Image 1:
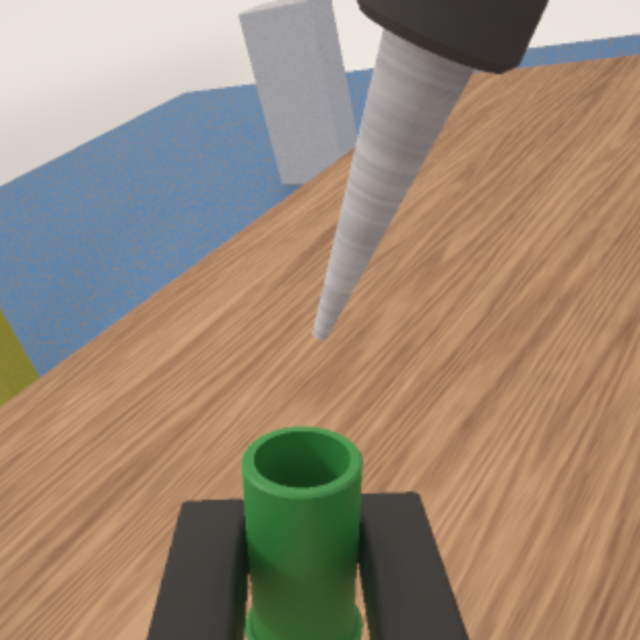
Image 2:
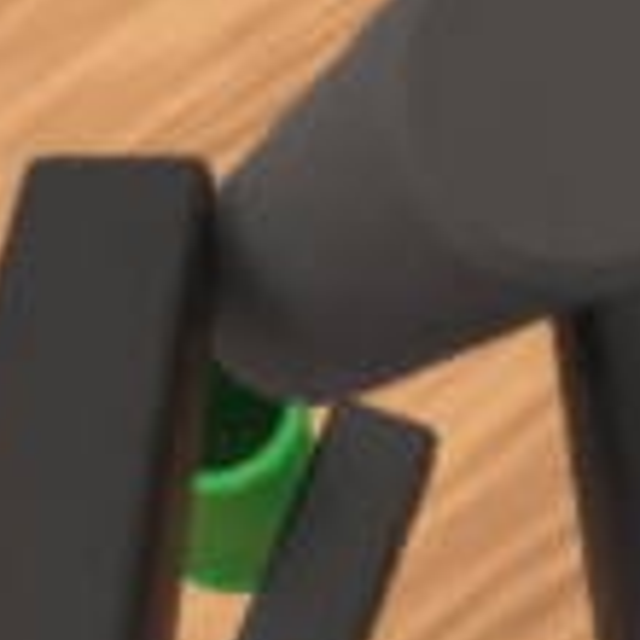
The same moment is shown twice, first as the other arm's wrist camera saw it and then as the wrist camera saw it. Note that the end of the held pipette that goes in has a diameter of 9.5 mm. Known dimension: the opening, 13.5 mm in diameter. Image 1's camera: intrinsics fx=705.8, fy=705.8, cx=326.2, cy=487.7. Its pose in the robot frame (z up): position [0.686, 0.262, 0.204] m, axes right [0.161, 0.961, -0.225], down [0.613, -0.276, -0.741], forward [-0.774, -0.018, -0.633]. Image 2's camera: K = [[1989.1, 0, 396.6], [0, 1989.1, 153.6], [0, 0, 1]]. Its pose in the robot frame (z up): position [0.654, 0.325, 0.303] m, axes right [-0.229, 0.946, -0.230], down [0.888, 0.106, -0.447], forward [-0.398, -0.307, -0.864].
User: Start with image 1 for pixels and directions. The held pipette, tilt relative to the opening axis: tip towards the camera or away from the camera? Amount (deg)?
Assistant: Away, 4 degrees
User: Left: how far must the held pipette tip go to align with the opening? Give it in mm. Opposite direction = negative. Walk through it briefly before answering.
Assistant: Tip at (320, 335), opening at (302, 458)
Gap along the axis ≈ 18.8 mm
Pushed straight in, it lands at (319, 460)
Its miss has a component of 16.9 px right
Scale that way ≈ 7.22 px/mm
Offset = 16.9 / 7.22 = 2.3 mm
Answer: 2.3
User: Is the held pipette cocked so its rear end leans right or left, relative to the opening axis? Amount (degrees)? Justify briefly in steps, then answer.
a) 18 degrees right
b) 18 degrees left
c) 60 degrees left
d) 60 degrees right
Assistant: Tip at (320, 335)
30 mm back along its center line: (421, 70)
If it were straight, that would be at (322, 46)
The difference has a component of 98.4 px right
At about 10.5 px/mm, that's 98.4 / 10.5 = 9.4 mm
Its rear end leans asin(9.4 / 30) = 18° that way, so its tip points left
Answer: a
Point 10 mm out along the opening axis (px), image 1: (301, 395)
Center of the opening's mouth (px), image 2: (211, 398)
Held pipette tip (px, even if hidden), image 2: (216, 345)
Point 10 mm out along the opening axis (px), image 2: (201, 363)
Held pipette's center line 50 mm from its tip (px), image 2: (379, 228)
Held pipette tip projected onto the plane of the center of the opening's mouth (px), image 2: (233, 413)
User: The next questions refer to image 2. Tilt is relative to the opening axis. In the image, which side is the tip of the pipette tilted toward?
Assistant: Left
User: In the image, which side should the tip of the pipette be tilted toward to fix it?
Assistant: Right
